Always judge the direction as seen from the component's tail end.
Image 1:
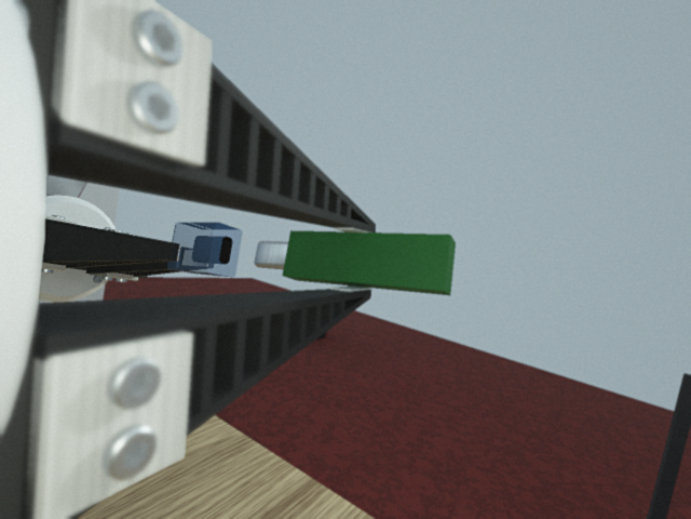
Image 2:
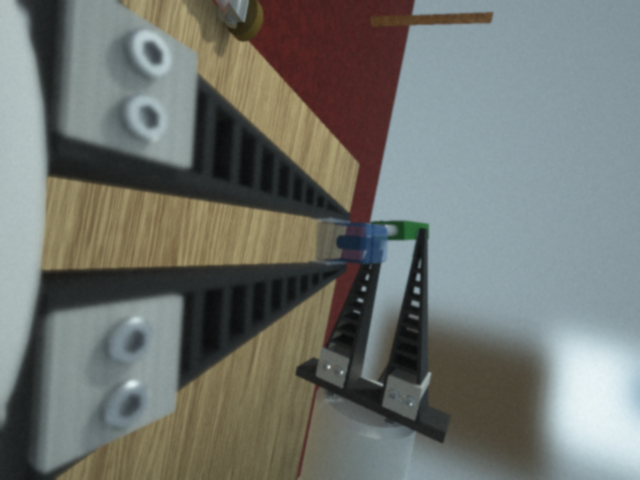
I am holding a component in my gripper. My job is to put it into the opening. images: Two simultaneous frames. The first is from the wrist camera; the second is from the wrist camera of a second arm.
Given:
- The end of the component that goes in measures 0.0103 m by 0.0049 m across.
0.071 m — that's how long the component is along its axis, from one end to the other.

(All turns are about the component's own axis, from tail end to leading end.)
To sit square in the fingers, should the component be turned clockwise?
no
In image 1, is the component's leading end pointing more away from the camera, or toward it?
away
